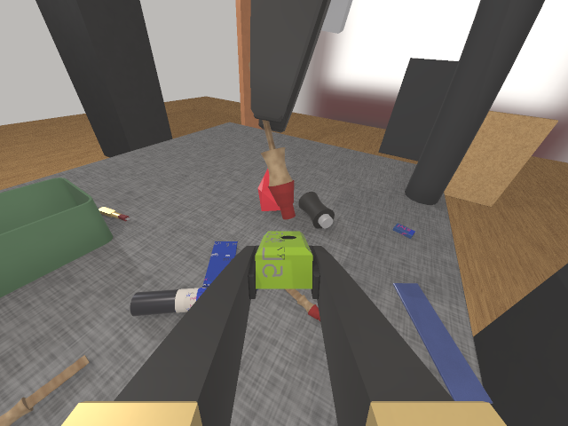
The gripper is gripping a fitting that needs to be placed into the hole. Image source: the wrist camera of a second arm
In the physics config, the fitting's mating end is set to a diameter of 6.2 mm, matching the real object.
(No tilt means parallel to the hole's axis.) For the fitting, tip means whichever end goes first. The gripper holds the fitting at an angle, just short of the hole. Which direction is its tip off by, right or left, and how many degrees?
Right, 13 degrees
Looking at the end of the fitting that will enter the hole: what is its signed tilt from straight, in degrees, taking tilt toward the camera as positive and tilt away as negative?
-7°
